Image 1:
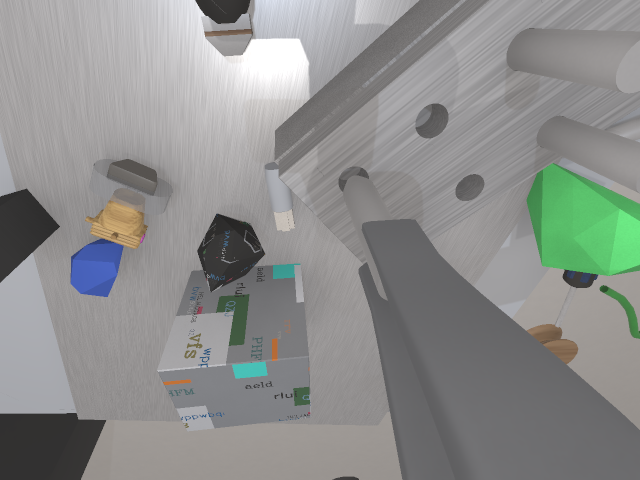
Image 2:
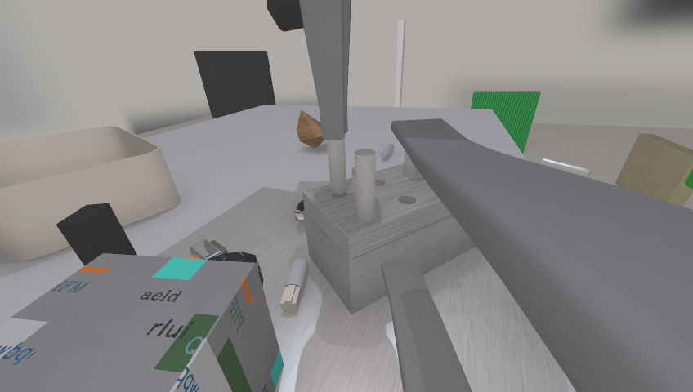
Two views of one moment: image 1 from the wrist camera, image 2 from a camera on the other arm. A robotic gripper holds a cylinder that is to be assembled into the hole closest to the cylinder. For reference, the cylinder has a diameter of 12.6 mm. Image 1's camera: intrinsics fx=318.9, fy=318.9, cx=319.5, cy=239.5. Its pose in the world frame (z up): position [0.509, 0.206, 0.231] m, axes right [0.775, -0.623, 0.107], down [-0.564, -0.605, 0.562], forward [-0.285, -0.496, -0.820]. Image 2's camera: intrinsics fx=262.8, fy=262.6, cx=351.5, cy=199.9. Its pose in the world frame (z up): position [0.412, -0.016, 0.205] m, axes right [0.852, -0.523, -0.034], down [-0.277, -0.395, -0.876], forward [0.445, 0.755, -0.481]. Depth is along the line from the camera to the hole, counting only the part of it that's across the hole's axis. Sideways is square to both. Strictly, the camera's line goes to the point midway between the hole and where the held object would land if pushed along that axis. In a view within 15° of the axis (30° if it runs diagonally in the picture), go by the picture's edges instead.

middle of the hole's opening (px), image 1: [353, 181]
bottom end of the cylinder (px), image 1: [355, 184]
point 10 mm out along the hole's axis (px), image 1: [358, 191]
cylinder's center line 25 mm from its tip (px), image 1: [369, 214]
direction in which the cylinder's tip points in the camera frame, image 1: [-0.11, -0.56, 0.82]
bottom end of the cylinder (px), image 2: [339, 191]
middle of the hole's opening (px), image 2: [339, 194]
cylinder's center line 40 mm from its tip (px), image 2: [335, 140]
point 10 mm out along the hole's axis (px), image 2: [338, 182]
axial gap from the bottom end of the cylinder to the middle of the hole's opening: 3 mm
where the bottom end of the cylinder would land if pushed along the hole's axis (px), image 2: [339, 194]
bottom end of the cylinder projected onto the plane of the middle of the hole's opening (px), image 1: [353, 181]
